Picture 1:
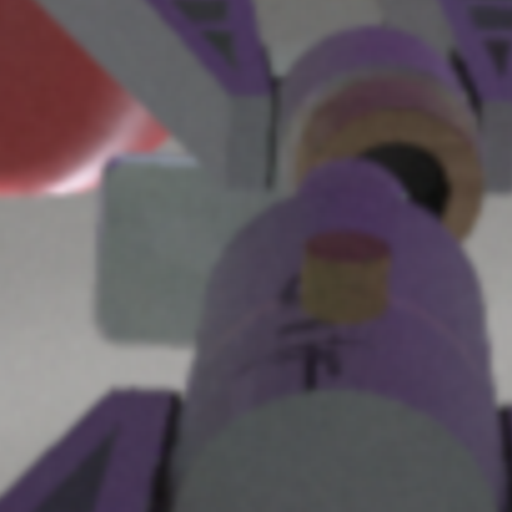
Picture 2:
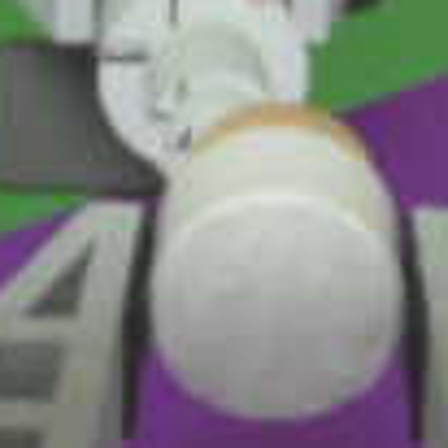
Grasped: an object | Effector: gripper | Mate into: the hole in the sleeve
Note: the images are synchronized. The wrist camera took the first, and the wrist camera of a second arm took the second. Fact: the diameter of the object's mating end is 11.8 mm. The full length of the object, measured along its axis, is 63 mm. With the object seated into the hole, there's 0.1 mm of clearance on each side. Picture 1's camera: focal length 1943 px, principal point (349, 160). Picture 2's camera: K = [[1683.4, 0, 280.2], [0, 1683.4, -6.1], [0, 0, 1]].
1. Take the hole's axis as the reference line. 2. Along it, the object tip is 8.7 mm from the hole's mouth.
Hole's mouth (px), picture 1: (394, 195)
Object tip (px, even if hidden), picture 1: (348, 212)
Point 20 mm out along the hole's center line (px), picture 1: (421, 274)
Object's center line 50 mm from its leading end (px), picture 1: (339, 452)
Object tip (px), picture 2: (222, 165)
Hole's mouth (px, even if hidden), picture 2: (277, 190)
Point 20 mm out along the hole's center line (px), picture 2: (279, 110)
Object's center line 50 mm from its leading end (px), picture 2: (190, 11)
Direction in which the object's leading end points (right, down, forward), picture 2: [0.12, 0.31, -0.94]
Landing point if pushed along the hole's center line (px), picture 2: (218, 202)
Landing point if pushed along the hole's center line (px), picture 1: (339, 180)
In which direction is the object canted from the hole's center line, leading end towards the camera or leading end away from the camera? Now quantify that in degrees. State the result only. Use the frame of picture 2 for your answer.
Towards, 1°
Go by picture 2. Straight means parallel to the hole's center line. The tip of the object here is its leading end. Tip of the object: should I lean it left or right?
Left.
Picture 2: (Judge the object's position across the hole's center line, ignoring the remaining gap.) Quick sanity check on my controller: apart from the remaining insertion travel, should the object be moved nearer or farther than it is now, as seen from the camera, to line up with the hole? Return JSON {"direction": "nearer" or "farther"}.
{"direction": "nearer"}
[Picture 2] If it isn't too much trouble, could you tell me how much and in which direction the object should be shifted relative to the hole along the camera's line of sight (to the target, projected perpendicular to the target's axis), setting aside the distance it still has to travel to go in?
1.7 mm toward the camera
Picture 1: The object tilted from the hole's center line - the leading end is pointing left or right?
Right
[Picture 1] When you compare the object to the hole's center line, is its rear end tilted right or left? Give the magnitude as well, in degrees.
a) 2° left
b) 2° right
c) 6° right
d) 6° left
d
